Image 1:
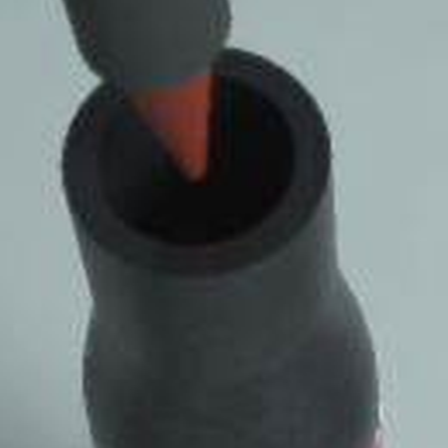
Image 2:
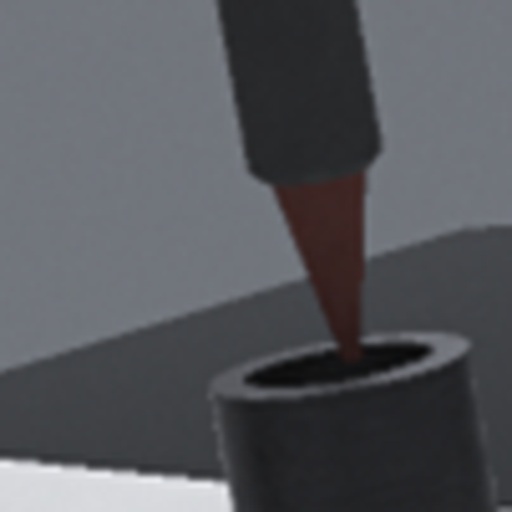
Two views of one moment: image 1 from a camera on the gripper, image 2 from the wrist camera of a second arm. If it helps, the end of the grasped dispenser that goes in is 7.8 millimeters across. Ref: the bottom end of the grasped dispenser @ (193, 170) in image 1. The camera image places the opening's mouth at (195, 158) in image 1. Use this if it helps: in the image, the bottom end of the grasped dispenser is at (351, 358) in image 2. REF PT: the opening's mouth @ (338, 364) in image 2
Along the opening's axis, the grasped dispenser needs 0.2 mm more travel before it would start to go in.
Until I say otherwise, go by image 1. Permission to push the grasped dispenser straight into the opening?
No. Tilt the grasped dispenser's back end 4° right and 3° to the near side, pivoting on its bottom. Then push it straight in.
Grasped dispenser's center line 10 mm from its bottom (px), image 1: (169, 83)
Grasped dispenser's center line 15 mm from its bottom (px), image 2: (317, 172)
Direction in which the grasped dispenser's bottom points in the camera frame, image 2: [0.19, 0.98, 0.10]
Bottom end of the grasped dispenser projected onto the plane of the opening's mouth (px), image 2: (352, 361)
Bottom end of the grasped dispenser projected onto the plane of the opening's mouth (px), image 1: (194, 171)
